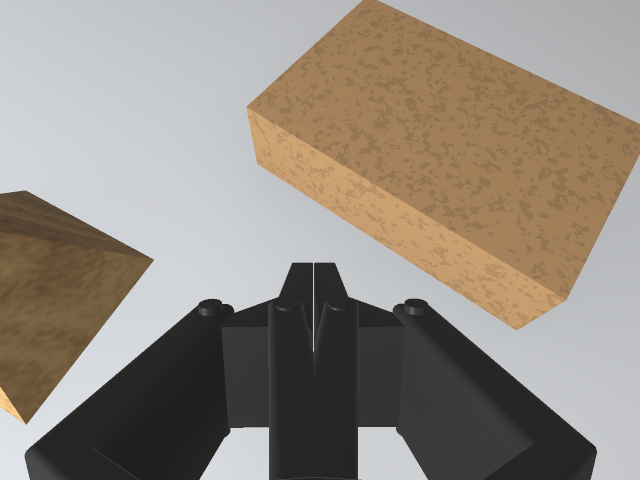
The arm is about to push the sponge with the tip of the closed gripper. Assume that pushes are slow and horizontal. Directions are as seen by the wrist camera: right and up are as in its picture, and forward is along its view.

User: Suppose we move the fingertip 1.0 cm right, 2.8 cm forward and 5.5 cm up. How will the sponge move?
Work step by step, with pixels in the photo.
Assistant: The push goes from (313, 301) to (344, 128).
In the photo, it goes mostly up.
The center of mass is at (435, 148).
The push's line passes left of the center of mass.
Pushing up, left of the center of mass, turns it clockwise.
Answer: It slides, and turns clockwise by about 25° (seen from above).
